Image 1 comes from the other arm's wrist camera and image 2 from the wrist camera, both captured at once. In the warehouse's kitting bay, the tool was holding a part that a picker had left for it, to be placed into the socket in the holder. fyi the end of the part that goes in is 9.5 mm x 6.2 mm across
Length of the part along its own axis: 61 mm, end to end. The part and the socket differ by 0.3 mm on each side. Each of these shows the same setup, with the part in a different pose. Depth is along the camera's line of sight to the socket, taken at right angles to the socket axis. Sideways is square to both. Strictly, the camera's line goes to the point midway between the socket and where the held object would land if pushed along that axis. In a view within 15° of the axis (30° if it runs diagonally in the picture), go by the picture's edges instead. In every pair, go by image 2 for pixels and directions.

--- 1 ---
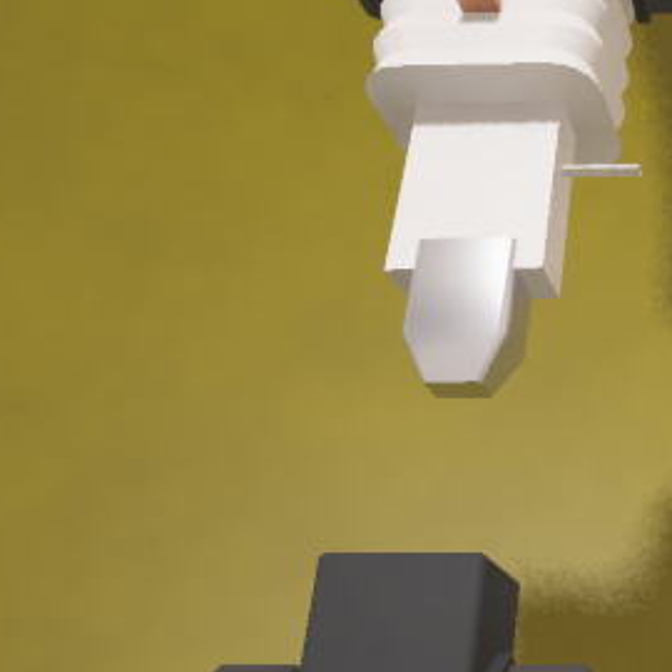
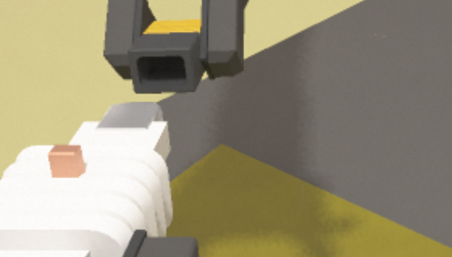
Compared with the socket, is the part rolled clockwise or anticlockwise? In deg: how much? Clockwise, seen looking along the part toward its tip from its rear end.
Clockwise, 1.8°
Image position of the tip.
[142, 110]
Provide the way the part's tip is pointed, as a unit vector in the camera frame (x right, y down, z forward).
[0.01, -0.43, 0.90]

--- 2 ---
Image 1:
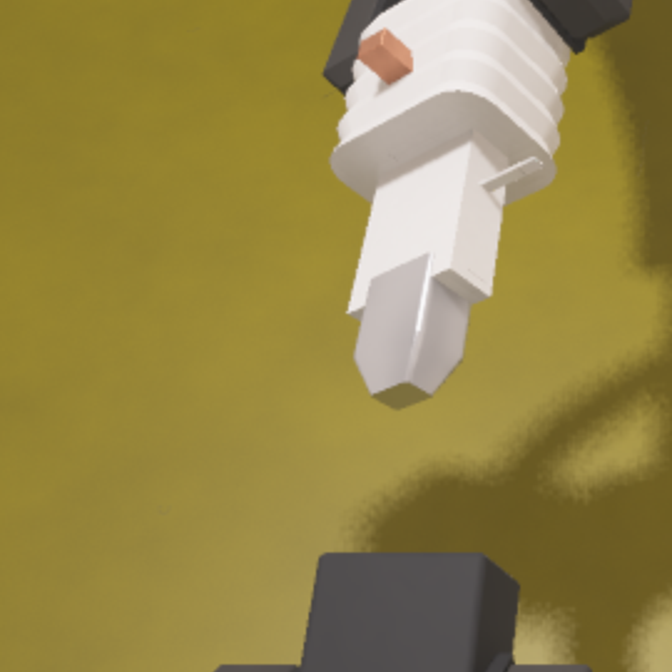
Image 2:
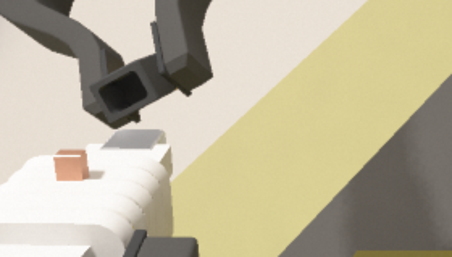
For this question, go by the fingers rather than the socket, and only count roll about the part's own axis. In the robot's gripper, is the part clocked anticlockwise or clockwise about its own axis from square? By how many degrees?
Clockwise, 0.2°
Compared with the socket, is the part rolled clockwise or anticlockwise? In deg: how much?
Clockwise, 27.9°
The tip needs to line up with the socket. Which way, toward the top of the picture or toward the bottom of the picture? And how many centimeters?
Up, 1.03 cm
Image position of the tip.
[146, 137]
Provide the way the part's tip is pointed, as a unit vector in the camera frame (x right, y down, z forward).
[0.01, -0.32, 0.95]

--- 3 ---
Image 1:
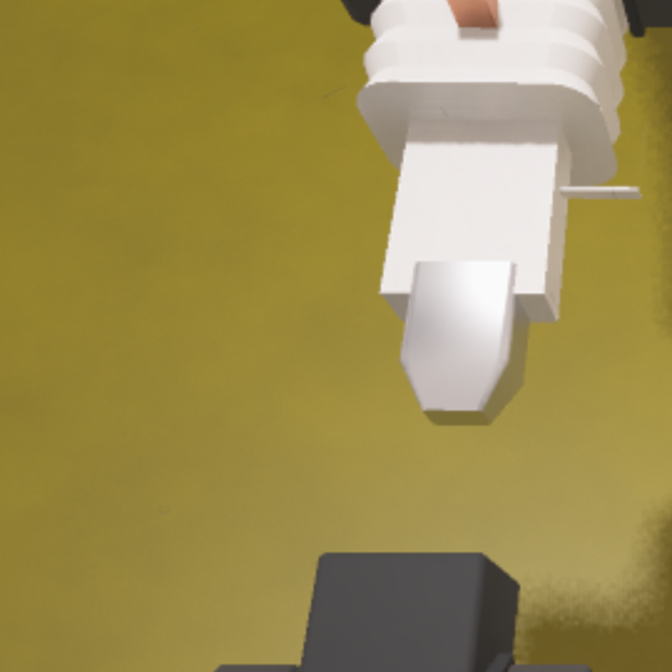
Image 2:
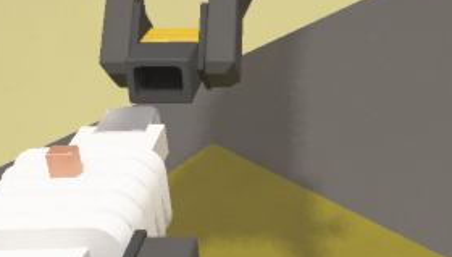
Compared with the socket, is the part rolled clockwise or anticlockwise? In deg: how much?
Anticlockwise, 1.5°
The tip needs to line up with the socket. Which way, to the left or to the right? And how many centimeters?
Right, 0.05 cm
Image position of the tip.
[140, 114]
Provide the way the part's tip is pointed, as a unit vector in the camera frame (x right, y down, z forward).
[0.00, -0.42, 0.91]

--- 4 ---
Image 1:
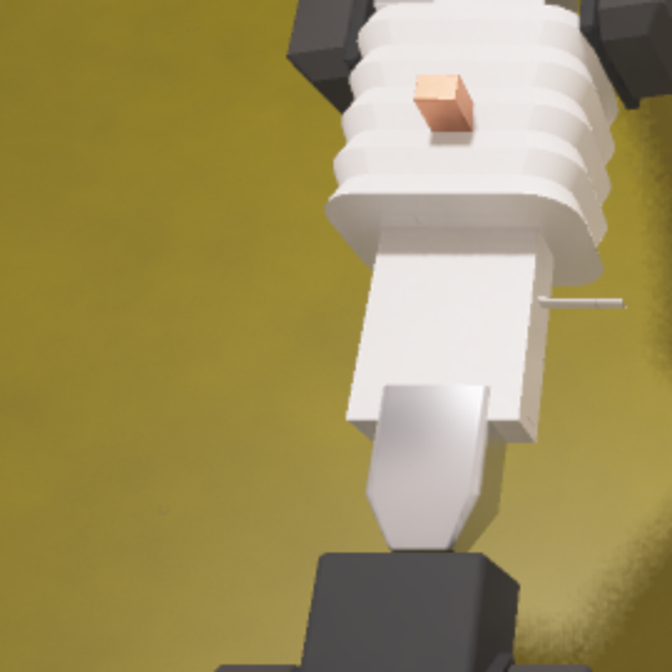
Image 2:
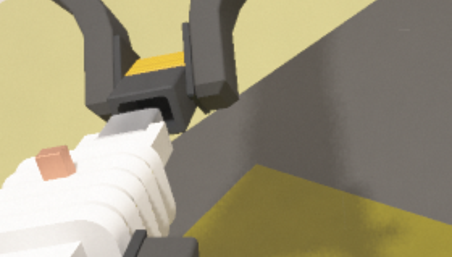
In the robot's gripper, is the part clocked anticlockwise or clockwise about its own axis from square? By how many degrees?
Anticlockwise, 10.6°
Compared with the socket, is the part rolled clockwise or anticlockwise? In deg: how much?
0.0°
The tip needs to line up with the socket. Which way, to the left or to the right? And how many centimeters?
0.00 cm
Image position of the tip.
[144, 117]
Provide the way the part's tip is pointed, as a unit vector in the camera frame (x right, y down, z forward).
[0.01, -0.40, 0.91]

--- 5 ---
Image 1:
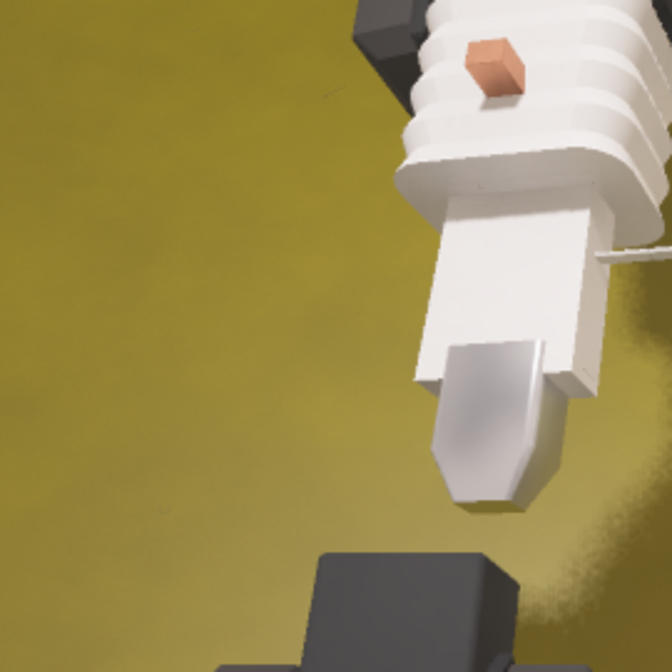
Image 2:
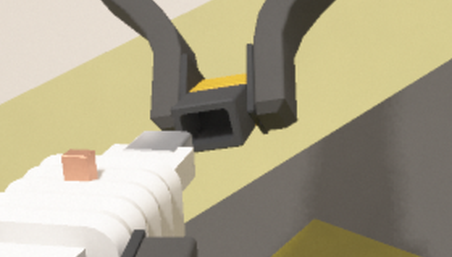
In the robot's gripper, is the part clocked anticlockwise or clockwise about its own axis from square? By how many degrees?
Clockwise, 0.2°
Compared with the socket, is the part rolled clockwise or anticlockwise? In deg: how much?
Clockwise, 10.3°
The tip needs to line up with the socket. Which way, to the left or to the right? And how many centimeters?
Right, 0.47 cm
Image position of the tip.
[175, 139]
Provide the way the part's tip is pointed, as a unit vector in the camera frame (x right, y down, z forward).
[0.13, -0.32, 0.94]
